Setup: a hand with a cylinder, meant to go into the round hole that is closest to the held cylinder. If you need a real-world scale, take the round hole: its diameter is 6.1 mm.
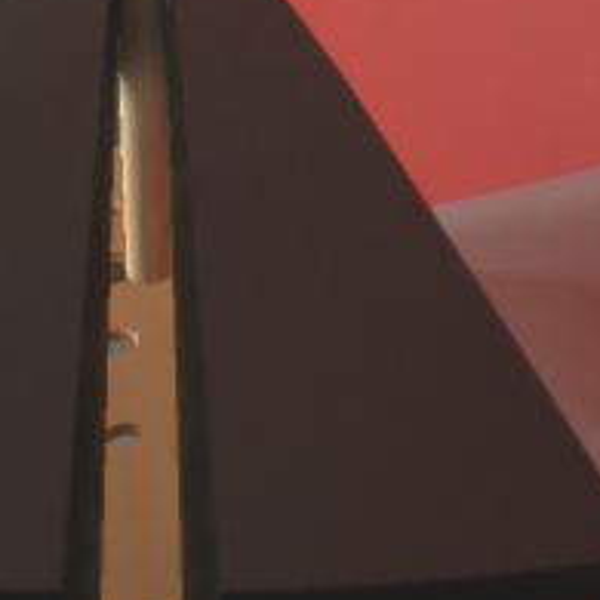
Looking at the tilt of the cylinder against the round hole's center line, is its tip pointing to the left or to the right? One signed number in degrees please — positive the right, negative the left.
-6
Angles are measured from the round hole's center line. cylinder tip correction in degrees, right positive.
6
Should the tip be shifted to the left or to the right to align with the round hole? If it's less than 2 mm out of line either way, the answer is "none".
left
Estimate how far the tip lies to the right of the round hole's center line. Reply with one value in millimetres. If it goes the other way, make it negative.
+6
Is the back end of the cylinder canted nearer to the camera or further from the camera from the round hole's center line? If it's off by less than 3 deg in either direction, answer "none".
nearer
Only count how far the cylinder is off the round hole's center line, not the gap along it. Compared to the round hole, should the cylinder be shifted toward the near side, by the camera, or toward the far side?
Toward the far side, 2 mm.
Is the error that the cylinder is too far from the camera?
No
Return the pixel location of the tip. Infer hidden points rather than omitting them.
(149, 271)
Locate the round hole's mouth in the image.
(110, 342)
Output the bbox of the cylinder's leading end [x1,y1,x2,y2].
[127, 258, 172, 284]
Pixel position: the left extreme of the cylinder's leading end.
(127, 273)
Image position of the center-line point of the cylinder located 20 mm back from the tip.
(145, 118)
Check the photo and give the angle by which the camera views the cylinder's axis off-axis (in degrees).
54
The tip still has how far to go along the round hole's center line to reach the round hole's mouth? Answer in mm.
10 mm
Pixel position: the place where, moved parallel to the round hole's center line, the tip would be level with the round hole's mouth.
(161, 342)
